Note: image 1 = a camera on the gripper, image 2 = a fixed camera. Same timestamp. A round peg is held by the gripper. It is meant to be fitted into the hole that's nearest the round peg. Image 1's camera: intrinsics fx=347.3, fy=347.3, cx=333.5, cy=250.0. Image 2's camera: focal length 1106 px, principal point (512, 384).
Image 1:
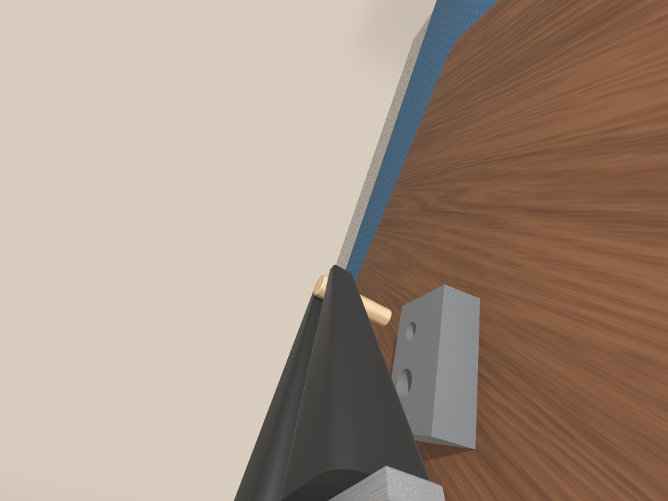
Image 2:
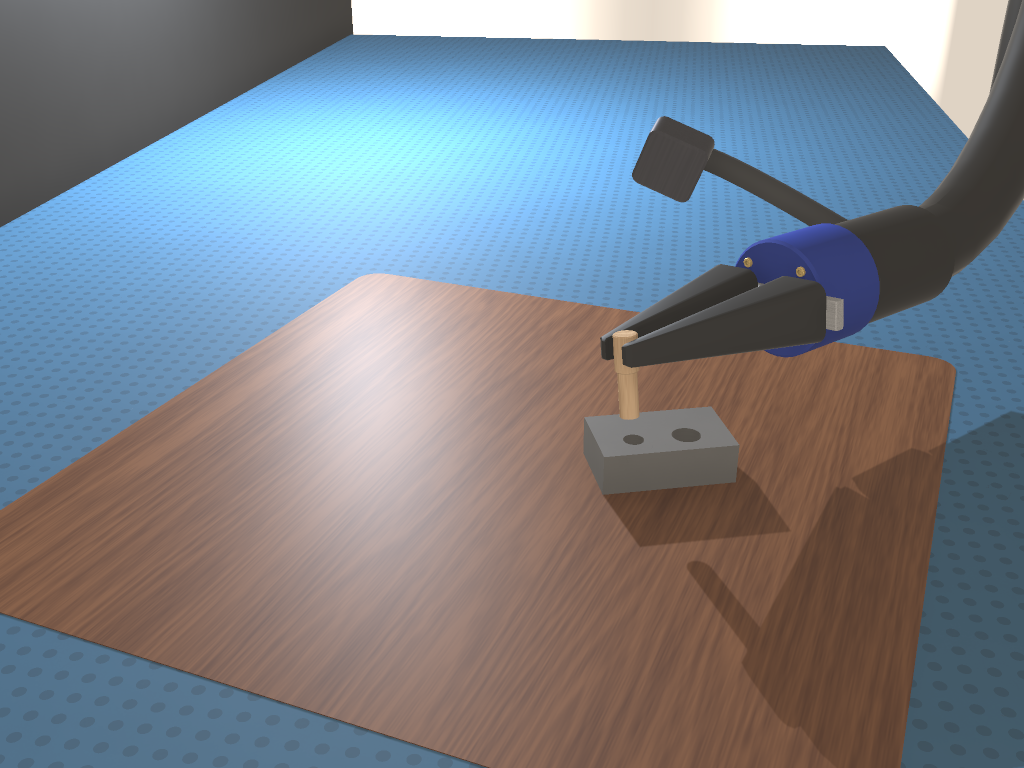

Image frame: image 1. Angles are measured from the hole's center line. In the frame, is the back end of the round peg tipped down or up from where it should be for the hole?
up

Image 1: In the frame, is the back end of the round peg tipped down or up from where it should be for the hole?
up

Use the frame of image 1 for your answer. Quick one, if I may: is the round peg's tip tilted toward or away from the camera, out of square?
Away

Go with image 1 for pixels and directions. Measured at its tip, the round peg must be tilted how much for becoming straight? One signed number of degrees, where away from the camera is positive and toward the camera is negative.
-6°

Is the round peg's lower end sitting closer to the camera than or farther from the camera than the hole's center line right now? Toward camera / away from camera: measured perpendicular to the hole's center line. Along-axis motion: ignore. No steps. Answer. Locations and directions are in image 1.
Farther

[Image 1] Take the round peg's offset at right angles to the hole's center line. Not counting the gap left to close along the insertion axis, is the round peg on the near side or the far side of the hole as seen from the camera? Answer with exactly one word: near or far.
far

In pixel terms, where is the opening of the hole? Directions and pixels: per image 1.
(410, 331)

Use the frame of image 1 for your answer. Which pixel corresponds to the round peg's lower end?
(385, 317)

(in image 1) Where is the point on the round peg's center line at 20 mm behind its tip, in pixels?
(353, 301)

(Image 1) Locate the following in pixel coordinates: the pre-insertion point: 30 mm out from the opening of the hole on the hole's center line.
(358, 312)

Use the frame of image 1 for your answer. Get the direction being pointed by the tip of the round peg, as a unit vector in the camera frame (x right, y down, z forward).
[0.85, 0.45, 0.27]

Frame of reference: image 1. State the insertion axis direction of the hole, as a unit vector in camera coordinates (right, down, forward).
[0.91, 0.36, 0.19]

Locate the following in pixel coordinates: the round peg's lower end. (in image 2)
(629, 416)

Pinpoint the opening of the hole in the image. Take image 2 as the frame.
(633, 439)

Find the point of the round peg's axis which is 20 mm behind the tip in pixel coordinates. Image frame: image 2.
(627, 375)

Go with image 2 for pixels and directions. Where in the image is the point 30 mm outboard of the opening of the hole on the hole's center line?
(636, 383)

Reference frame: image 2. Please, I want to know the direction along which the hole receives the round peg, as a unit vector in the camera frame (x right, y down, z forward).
[0.00, 0.90, 0.44]

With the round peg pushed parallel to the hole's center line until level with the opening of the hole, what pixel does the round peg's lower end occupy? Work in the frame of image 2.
(628, 442)

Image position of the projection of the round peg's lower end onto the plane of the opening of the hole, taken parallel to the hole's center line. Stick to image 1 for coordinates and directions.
(409, 326)

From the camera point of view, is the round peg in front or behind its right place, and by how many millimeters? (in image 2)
In front, 3 mm

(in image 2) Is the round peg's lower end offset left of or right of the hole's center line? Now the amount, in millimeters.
2 mm left
